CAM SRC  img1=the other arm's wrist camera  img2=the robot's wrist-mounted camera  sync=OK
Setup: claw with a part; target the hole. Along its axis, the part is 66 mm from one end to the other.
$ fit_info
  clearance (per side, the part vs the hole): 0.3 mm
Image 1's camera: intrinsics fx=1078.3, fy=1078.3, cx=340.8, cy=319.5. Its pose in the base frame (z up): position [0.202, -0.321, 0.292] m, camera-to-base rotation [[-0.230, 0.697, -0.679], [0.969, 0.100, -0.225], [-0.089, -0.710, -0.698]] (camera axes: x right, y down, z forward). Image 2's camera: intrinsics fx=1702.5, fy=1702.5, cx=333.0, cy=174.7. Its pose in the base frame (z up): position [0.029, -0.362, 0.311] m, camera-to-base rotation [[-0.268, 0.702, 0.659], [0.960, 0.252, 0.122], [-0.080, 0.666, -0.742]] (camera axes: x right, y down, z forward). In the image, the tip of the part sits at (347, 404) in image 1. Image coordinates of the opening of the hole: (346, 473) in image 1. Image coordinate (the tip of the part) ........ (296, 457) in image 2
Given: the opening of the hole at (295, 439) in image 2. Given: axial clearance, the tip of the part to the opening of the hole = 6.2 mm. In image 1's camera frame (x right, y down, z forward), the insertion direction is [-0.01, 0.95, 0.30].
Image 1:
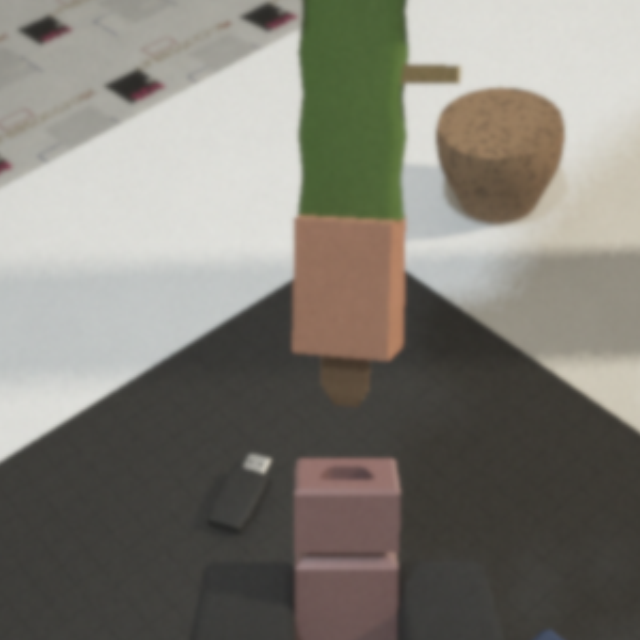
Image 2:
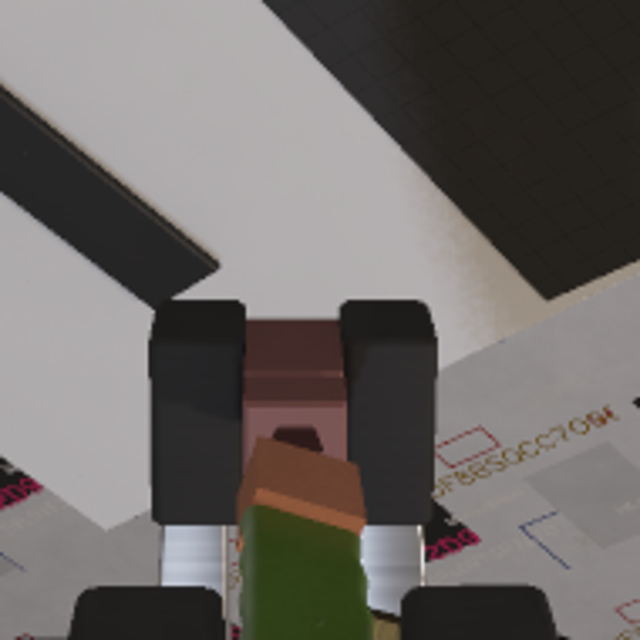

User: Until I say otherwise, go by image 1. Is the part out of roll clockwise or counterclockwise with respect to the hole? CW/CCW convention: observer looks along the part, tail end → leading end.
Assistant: Clockwise
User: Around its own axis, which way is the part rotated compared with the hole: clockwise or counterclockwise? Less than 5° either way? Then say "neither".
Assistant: Clockwise
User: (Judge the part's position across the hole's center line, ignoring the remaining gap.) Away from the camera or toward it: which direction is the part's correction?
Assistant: Toward the camera.
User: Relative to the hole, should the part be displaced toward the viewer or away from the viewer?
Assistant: Toward the viewer
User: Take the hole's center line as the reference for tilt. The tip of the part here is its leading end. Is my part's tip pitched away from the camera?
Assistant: No.
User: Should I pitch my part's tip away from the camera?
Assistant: Yes.
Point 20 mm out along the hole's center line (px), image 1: (349, 257)
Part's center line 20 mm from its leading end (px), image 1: (351, 179)
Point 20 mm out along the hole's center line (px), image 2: (298, 545)
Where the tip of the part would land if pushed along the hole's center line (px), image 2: (295, 428)
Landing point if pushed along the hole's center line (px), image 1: (346, 467)
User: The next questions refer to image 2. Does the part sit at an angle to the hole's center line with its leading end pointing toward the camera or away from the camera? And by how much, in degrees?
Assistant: 4° away
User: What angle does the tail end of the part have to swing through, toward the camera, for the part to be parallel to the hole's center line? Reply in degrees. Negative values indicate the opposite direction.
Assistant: -4
